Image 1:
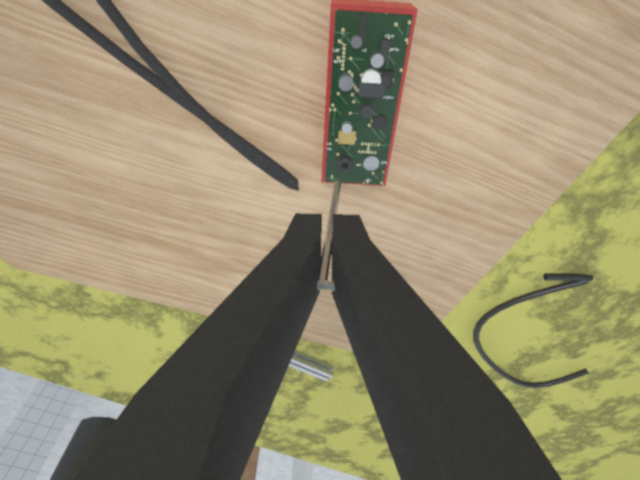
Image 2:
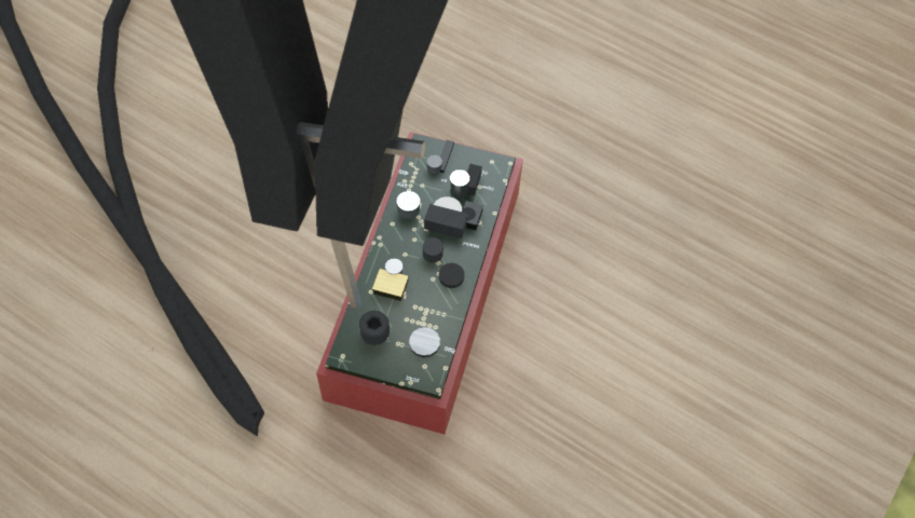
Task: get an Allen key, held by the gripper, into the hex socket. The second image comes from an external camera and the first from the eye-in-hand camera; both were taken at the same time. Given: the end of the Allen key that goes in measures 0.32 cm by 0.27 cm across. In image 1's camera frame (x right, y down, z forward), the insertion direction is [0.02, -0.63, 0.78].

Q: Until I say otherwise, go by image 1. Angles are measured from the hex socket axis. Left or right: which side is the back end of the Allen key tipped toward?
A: Left
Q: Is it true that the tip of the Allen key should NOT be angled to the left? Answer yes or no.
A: no
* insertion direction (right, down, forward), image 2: [-0.02, 0.51, 0.86]
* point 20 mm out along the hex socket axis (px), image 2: (369, 282)
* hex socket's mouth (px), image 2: (374, 323)
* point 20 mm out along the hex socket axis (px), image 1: (345, 188)
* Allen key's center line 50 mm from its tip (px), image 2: (318, 173)
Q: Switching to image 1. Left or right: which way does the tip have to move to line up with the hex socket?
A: right
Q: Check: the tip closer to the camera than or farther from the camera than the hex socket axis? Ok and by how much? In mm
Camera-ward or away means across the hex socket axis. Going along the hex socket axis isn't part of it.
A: farther, 2 mm
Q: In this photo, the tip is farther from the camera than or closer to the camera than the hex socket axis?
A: farther
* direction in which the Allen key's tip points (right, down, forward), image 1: [0.10, -0.62, 0.77]
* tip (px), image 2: (355, 302)
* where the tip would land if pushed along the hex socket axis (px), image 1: (337, 169)
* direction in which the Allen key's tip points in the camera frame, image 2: [0.06, 0.53, 0.85]
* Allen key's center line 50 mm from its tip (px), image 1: (326, 257)
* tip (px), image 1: (337, 182)
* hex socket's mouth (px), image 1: (344, 166)
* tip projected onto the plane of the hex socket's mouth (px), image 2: (358, 326)
